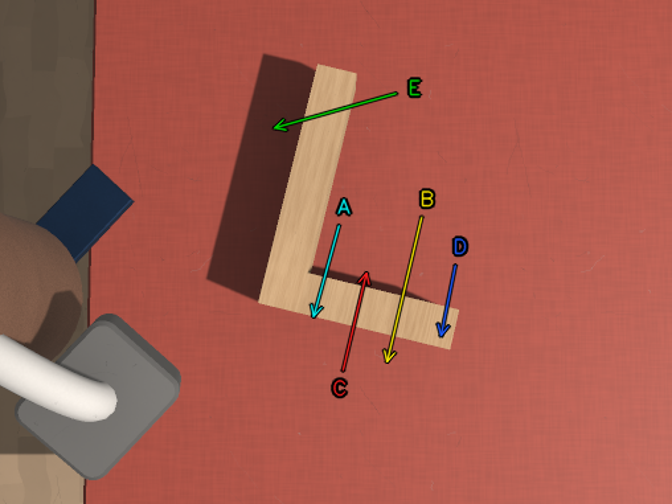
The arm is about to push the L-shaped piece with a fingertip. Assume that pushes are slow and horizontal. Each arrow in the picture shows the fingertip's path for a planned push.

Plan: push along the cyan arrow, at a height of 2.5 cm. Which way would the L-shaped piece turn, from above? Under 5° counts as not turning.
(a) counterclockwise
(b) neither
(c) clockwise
b
